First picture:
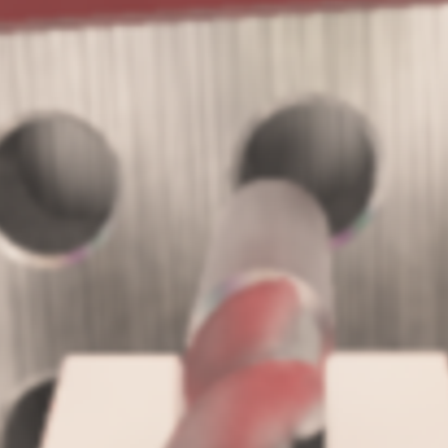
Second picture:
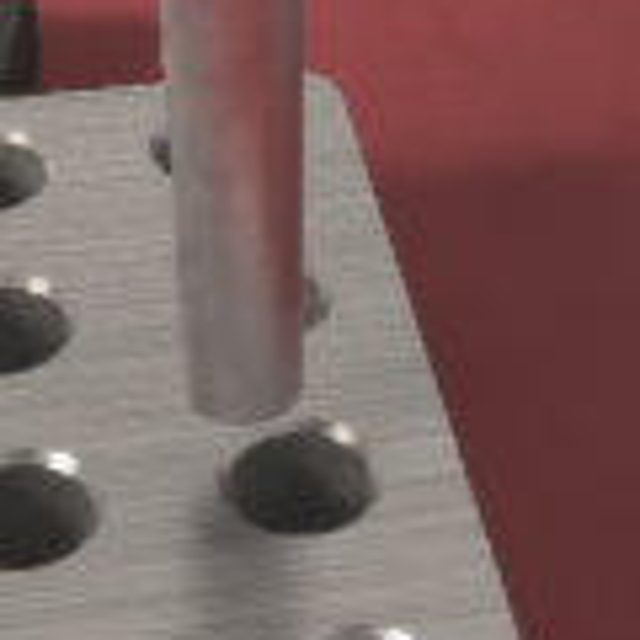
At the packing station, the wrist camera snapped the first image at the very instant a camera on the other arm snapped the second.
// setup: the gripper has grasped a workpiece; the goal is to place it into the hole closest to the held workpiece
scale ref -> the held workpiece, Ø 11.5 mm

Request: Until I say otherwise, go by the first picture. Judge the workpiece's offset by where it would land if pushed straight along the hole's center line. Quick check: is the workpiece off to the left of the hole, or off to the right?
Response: It's off to the left.
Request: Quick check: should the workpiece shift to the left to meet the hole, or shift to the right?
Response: It should shift to the right.
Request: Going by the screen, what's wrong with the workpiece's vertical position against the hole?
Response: It's low
